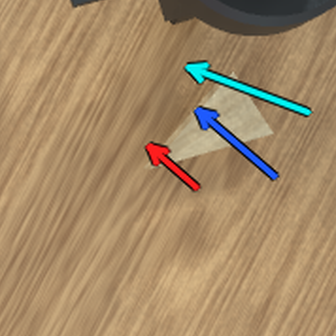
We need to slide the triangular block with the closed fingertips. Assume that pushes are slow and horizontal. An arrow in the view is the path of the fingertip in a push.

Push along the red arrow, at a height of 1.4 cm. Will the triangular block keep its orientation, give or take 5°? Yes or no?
No
